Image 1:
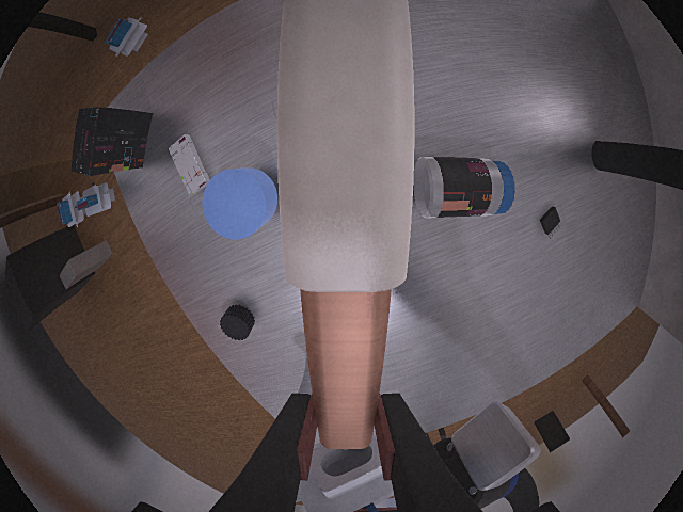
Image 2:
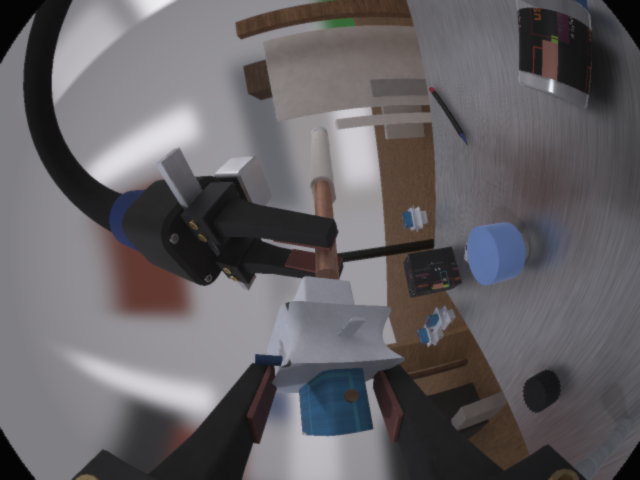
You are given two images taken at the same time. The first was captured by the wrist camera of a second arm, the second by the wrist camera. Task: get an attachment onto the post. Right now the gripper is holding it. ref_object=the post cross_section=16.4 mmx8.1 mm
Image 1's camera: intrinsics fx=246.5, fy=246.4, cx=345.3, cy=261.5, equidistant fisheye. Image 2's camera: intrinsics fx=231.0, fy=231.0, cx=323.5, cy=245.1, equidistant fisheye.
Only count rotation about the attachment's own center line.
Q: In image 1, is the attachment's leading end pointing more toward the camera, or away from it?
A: toward
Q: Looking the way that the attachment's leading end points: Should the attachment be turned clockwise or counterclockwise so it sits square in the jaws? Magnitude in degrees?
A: counterclockwise, 18°
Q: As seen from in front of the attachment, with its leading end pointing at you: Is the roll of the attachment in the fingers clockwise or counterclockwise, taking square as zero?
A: counterclockwise
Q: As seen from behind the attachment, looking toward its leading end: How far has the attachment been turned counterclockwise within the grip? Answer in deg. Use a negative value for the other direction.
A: -18
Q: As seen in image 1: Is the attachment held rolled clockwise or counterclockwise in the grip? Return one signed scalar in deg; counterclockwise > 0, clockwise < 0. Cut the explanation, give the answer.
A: 18
